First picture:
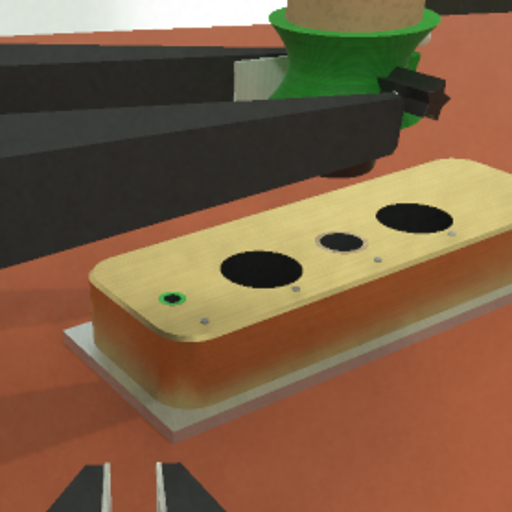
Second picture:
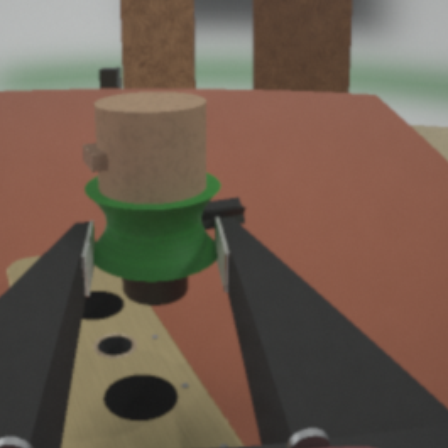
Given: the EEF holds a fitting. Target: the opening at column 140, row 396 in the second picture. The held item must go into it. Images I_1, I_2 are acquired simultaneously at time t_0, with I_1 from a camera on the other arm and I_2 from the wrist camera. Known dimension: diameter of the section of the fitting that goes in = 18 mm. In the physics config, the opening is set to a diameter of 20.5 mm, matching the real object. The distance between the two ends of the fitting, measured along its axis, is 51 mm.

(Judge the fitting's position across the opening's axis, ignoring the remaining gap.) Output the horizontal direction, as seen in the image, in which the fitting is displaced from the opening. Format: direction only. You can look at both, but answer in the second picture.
right
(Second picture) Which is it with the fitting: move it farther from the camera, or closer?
Move it closer to the camera, 13.7 mm.
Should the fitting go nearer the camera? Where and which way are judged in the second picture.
Yes
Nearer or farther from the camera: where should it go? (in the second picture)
nearer
